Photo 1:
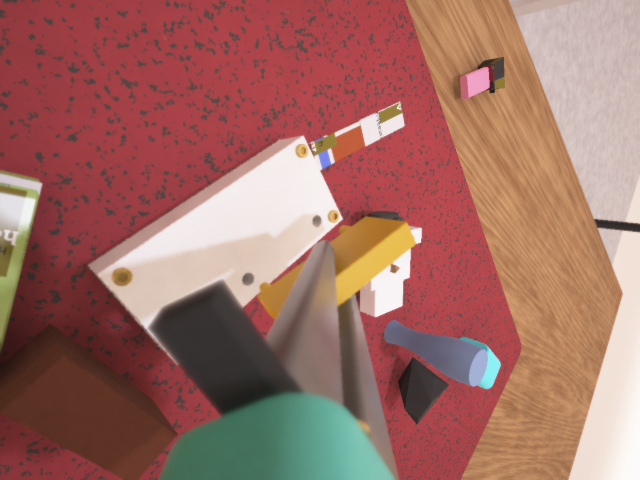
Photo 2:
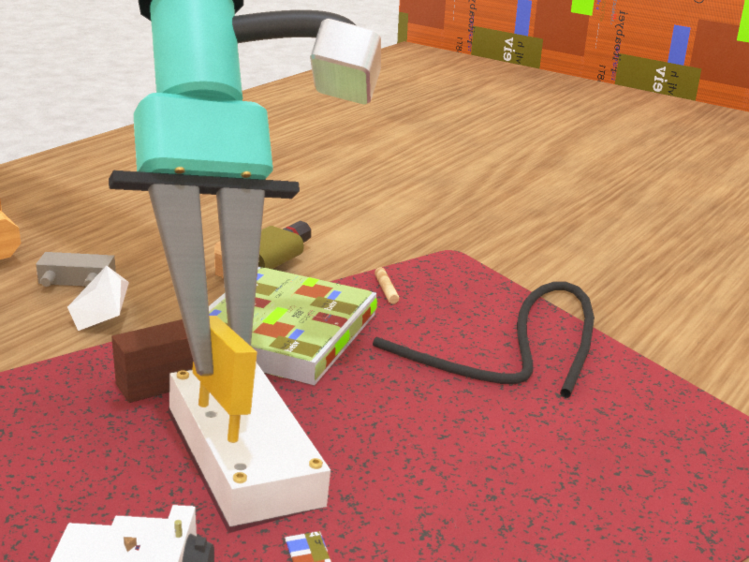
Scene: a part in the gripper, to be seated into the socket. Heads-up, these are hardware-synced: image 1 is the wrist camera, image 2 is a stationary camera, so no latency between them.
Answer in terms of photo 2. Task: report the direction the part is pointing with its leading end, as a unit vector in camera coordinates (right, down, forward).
[-0.12, 0.97, 0.22]

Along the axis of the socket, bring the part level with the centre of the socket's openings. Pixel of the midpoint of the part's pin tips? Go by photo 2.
[216, 442]

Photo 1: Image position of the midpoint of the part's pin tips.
[305, 257]

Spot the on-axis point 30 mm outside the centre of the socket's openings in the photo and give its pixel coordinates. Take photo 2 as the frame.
[228, 386]

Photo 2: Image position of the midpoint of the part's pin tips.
[217, 422]

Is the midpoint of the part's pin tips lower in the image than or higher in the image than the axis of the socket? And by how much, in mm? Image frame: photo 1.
lower, 2 mm

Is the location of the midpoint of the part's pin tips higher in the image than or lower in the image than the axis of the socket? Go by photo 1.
lower

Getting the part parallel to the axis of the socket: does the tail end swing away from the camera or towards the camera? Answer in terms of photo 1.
away

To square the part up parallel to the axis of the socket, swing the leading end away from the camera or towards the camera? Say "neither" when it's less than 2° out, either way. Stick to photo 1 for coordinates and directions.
towards

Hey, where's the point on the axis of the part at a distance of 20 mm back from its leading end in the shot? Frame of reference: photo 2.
[220, 383]

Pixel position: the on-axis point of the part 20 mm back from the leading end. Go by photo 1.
[324, 265]

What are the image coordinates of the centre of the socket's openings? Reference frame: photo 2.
[225, 439]

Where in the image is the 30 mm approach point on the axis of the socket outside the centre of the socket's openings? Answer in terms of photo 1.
[324, 256]

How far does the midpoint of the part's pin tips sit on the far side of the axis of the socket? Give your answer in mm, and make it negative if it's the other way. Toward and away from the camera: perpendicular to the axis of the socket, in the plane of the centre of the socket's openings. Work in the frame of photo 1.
5

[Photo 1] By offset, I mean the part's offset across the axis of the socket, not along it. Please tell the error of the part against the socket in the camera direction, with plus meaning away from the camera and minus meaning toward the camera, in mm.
+5 mm

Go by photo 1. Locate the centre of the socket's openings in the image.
[285, 248]

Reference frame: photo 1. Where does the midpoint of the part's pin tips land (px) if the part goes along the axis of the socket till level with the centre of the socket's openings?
[291, 254]
